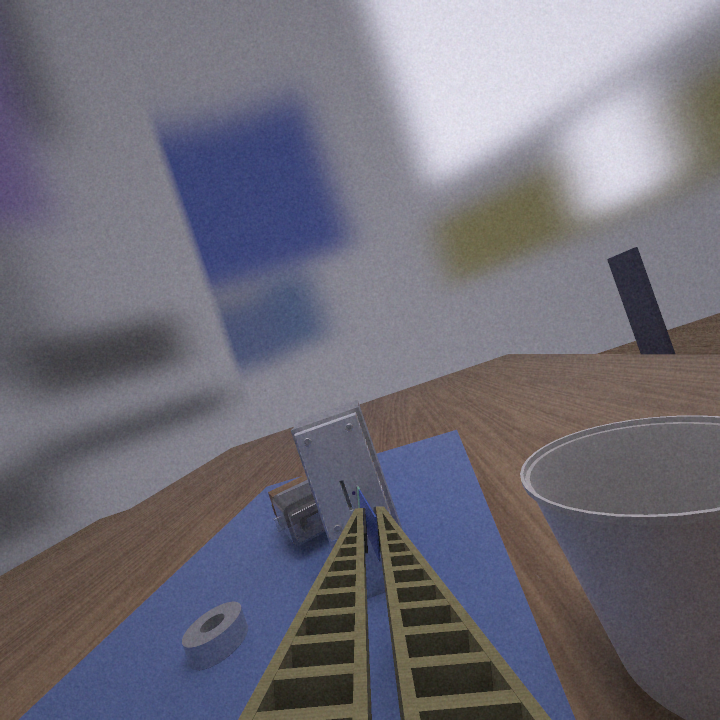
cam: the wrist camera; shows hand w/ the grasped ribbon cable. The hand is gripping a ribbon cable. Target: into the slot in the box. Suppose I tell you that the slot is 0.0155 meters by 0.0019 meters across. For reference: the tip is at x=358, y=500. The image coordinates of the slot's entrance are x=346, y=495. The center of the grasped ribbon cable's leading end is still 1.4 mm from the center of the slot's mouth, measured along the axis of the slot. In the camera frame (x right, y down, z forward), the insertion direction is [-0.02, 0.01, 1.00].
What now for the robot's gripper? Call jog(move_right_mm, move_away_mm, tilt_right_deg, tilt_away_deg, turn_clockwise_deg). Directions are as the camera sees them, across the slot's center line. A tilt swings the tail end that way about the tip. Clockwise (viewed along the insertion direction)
jog(-6.0, -1.7, -6, 8, -15)
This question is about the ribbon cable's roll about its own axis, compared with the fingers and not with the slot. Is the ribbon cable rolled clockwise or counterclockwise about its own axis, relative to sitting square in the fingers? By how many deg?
0°
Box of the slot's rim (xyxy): [339, 480, 353, 510]
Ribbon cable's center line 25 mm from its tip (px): x=365, y=513
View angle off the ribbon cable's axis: 15°
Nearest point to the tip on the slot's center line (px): x=346, y=496
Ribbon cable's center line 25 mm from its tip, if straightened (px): x=358, y=521
